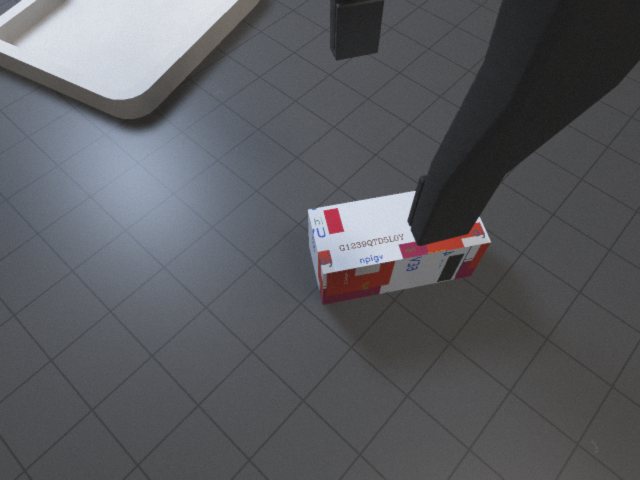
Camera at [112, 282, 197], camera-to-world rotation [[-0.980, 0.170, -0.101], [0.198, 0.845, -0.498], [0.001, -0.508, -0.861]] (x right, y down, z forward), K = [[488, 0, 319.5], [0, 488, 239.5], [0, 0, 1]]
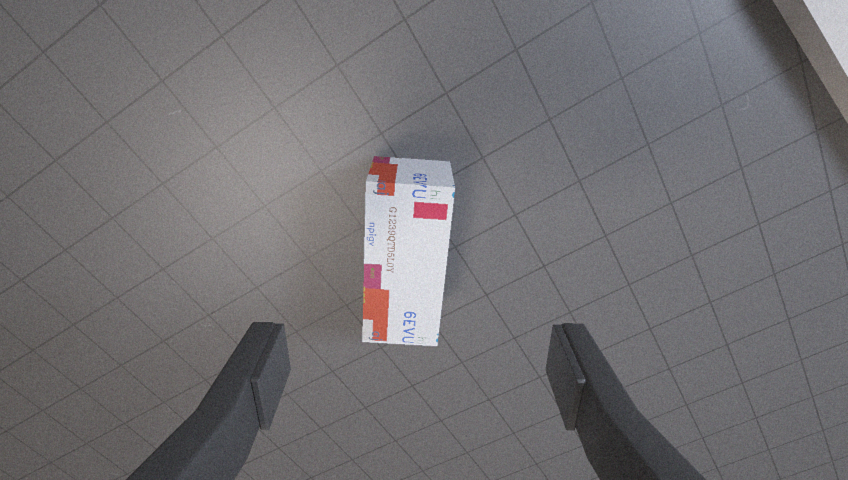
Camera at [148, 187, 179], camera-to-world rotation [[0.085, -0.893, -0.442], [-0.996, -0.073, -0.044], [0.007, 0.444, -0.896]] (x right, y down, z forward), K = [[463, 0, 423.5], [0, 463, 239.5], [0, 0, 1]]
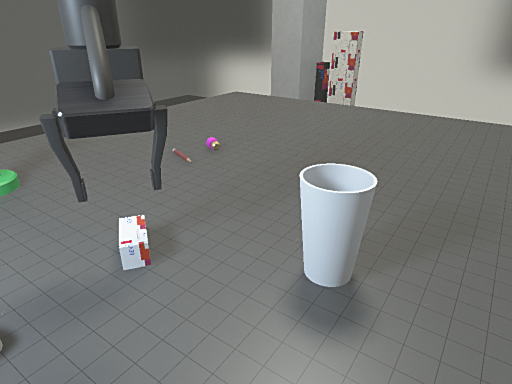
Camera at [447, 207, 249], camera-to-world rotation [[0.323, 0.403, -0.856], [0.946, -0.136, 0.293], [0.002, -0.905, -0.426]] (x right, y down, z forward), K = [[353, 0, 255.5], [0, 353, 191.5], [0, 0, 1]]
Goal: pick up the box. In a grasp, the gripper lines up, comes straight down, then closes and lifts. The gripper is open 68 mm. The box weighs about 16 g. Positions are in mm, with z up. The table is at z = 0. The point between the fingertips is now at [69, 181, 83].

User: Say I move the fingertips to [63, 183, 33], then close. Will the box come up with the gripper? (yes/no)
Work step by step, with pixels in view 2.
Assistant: Open fingertips: [317, 268] and [504, 269]
Their height above the table: 33 mm
Way in: clear.
Between the pads: nothing. They close 2 mm short of it.
Answer: no
